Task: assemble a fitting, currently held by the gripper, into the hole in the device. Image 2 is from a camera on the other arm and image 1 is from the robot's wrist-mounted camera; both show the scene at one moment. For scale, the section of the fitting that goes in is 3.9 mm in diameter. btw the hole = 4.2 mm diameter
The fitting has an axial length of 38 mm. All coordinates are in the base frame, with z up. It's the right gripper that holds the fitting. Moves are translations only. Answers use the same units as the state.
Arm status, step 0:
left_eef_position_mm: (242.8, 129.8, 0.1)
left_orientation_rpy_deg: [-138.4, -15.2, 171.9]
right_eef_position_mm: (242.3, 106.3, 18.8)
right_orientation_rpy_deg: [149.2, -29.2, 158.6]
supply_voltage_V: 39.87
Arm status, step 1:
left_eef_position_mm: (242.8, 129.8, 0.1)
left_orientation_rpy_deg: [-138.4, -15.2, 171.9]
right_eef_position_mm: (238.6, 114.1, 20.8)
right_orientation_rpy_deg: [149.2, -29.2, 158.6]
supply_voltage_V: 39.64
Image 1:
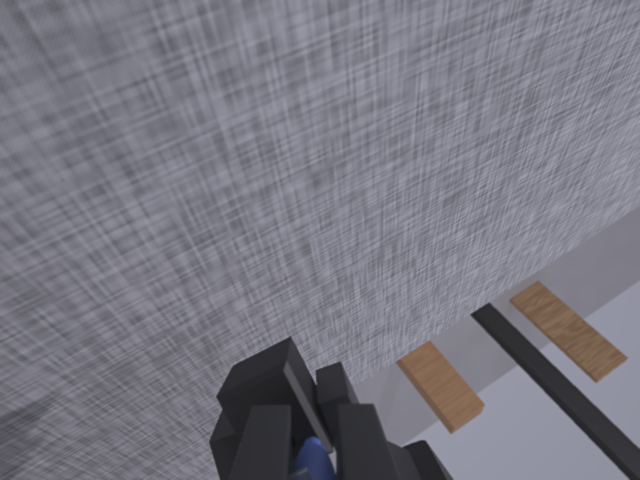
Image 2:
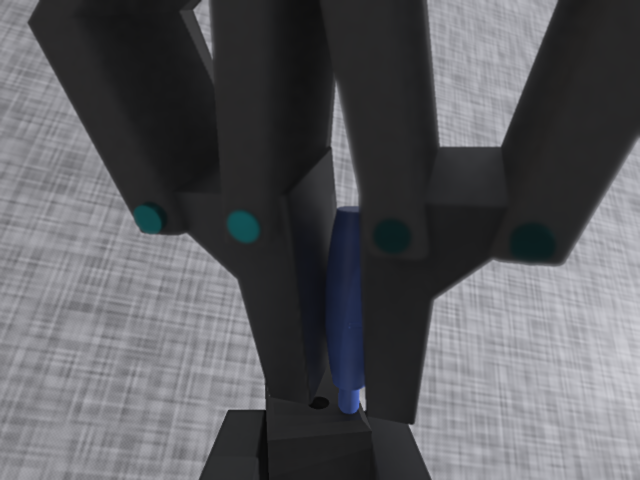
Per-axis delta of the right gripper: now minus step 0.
(-3.7, 7.8, 2.0)
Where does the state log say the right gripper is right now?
(238.6, 114.1, 20.8)
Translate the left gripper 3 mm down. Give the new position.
(242.8, 129.8, -2.9)
